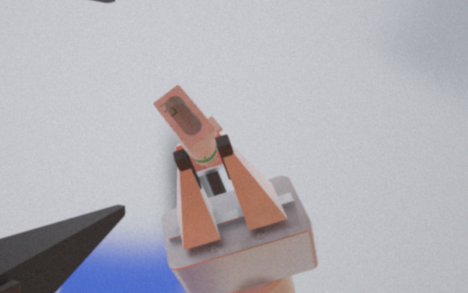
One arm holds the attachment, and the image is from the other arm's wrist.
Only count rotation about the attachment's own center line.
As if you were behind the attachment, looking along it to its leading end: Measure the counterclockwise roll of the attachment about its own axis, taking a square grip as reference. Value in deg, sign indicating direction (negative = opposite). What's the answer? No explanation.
-20
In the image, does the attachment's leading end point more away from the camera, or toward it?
toward
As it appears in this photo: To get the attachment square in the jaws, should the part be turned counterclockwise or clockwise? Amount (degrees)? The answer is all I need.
clockwise, 20°
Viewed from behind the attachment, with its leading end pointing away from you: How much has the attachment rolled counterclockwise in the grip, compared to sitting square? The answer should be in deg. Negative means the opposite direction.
-20
